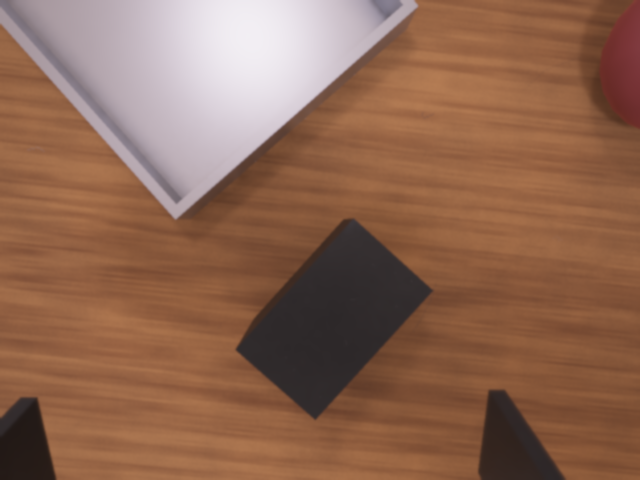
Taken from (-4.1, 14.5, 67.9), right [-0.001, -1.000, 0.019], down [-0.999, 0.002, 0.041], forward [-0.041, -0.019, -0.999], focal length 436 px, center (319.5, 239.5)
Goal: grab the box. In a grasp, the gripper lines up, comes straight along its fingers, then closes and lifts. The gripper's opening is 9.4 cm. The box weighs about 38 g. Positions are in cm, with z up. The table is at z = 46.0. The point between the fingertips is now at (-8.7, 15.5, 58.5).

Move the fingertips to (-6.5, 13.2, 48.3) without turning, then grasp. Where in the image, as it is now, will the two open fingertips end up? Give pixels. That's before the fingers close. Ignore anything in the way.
(235, 277) and (443, 275)

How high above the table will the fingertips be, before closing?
2.3 cm

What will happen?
It's held firmly, and lifts cleanly.
